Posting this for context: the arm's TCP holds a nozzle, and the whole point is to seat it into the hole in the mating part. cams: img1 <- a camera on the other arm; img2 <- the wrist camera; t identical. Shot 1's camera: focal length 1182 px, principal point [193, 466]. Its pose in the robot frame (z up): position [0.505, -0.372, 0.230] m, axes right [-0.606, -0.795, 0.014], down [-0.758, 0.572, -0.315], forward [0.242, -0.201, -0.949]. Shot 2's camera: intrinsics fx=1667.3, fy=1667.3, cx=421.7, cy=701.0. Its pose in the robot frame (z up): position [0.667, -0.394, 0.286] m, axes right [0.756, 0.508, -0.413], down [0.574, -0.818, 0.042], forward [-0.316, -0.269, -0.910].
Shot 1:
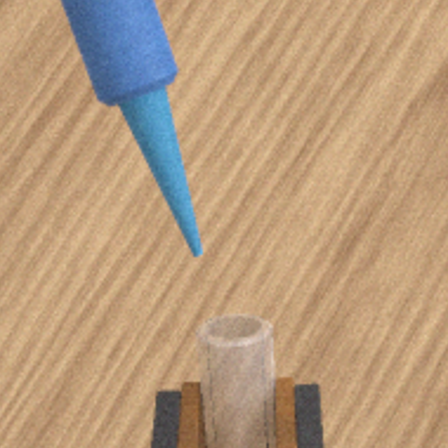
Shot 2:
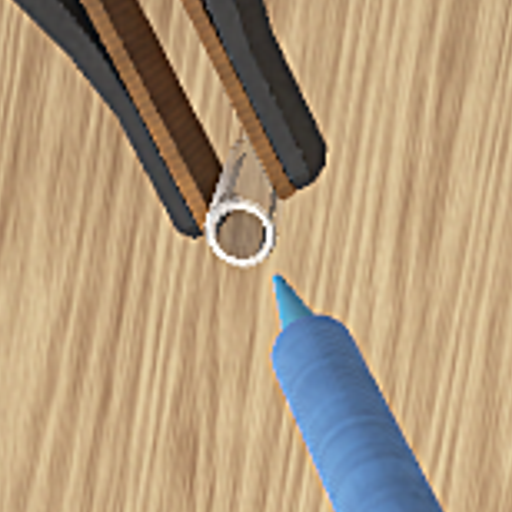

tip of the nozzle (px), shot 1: [198, 255]
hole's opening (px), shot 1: [233, 327]
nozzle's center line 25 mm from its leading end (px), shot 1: [123, 46]
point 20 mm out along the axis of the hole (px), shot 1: [222, 161]
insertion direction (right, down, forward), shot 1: [0.08, 0.86, 0.50]
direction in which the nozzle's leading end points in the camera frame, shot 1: [0.34, 0.88, 0.34]
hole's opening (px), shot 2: [240, 234]
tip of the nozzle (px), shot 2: [277, 278]
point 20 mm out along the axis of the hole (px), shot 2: [219, 305]
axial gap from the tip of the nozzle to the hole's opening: 8 mm
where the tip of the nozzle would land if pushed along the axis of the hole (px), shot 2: [283, 251]
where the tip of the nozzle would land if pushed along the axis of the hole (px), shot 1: [203, 314]
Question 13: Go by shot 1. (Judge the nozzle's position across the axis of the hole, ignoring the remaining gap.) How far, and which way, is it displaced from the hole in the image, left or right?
4 mm left
